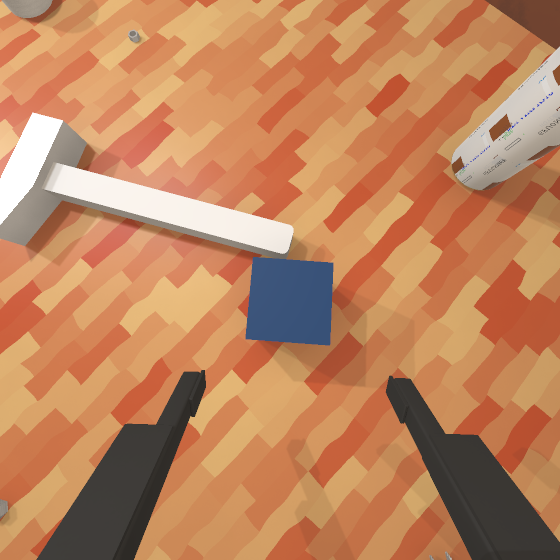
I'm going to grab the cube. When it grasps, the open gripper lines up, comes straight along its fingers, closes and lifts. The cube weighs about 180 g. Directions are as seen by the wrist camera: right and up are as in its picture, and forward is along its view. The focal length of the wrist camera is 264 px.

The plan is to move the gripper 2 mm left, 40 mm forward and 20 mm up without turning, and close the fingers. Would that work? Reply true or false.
true

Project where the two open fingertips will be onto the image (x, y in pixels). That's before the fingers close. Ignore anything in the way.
[219, 326] and [360, 331]

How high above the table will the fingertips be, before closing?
58 mm
